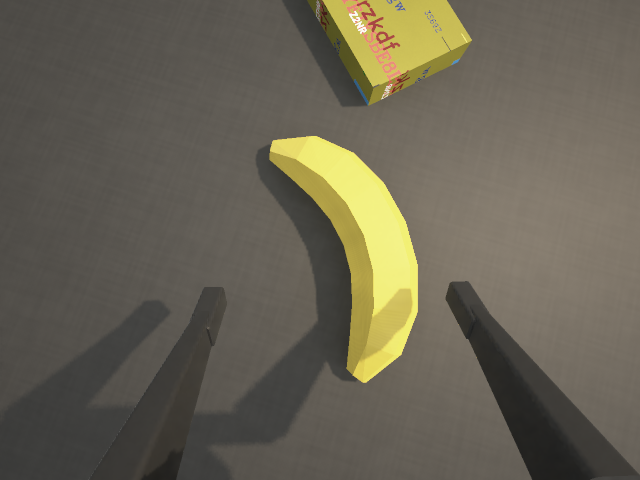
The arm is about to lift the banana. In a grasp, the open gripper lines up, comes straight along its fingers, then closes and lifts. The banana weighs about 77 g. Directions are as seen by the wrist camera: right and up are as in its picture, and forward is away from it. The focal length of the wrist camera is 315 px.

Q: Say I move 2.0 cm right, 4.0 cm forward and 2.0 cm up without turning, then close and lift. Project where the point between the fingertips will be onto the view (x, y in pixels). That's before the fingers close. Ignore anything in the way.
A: [370, 241]

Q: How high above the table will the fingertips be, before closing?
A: 0.7 cm

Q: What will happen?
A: It's held firmly, and lifts cleanly.
